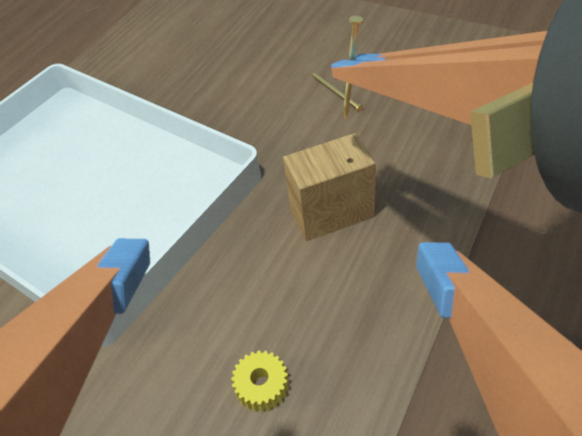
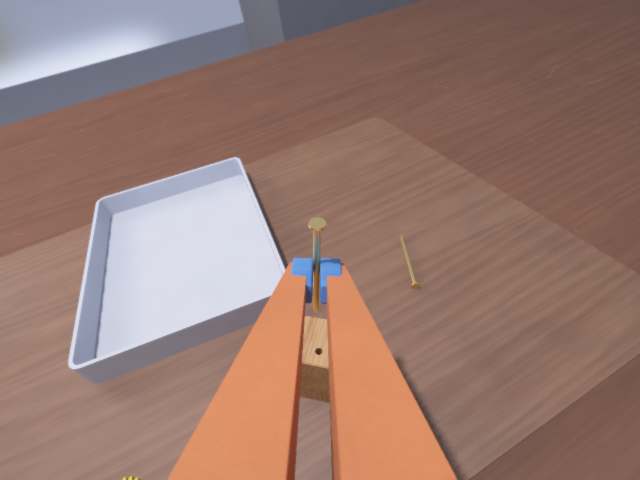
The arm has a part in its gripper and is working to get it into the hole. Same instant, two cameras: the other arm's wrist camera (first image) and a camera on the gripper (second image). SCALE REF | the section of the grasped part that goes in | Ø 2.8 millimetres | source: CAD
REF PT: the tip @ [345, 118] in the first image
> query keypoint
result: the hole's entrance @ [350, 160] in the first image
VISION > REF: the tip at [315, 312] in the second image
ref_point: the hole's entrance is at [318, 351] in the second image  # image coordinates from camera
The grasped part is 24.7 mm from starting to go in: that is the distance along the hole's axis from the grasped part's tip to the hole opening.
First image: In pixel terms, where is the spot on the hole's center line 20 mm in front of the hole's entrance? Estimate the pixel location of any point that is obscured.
[349, 133]
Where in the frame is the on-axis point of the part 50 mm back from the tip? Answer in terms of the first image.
[355, 27]
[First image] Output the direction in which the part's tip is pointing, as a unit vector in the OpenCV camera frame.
[-0.02, 0.70, 0.72]
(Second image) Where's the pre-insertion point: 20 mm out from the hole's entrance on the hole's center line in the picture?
[313, 330]
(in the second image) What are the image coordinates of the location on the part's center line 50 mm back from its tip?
[317, 231]
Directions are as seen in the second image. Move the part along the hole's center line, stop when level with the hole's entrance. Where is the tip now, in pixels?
[322, 339]
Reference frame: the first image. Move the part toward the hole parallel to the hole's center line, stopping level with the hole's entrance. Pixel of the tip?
[345, 152]
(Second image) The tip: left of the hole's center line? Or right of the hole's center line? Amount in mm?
right, 3 mm
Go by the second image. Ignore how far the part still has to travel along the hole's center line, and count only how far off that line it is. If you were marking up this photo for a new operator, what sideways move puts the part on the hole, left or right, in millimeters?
Left, 3 mm
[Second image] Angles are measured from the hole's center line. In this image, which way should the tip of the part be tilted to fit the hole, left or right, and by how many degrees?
Right, 8 degrees
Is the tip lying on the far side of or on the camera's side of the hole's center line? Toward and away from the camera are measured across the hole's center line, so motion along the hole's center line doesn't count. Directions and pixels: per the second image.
far side
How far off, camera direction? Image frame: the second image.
5 mm too far from the camera.
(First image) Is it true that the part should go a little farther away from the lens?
No
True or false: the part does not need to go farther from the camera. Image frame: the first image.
True
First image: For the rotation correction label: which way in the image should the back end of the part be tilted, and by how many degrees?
Left, 6°
